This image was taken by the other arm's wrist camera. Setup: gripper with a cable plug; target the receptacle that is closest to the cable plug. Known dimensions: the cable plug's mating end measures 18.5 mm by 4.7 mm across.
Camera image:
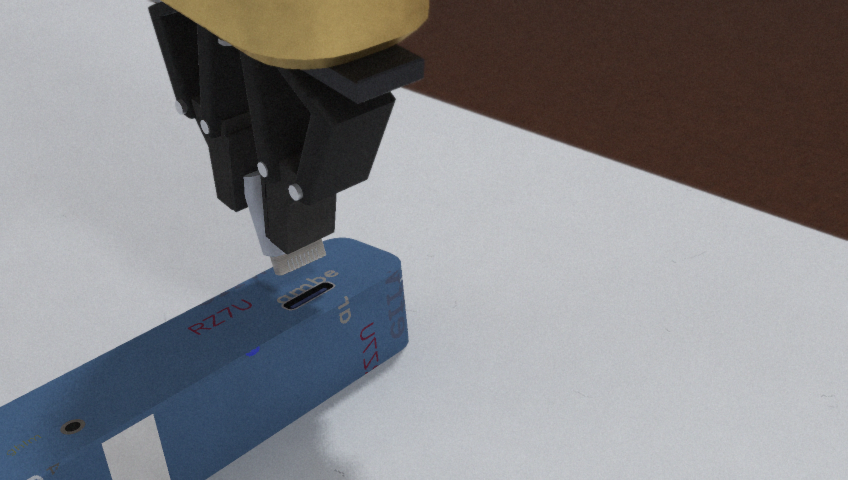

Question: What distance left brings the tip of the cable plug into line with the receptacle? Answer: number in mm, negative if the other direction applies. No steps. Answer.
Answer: -0.8

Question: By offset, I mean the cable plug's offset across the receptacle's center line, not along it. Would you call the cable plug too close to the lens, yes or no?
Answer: No

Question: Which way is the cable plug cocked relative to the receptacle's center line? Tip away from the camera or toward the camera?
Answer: Toward

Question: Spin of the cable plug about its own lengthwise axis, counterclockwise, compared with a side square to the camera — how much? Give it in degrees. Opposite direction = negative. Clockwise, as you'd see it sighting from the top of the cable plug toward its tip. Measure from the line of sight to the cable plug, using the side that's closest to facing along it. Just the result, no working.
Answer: +28

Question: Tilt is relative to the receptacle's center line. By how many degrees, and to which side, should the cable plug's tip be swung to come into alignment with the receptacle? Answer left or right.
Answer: 7 degrees, left

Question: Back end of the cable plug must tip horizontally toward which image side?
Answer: Right

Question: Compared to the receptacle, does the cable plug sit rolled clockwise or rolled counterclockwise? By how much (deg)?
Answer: Clockwise, 5°

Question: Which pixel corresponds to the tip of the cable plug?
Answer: (301, 264)

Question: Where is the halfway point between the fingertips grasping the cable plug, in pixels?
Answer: (274, 214)

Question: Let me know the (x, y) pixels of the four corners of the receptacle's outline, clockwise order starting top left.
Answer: (281, 305), (324, 281), (335, 285), (291, 310)

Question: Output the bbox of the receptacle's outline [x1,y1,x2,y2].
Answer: [281, 281, 335, 310]

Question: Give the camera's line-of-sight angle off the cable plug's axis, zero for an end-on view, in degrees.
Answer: 75°

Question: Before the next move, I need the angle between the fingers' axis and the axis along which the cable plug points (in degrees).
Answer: 26°

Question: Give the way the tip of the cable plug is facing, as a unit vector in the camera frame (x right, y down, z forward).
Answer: [0.24, 0.93, 0.27]

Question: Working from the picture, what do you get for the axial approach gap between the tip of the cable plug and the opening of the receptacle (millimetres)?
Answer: 11.0 mm

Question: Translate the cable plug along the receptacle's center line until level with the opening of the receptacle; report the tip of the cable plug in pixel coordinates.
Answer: (305, 294)

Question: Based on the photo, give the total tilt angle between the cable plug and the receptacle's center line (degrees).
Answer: 15°
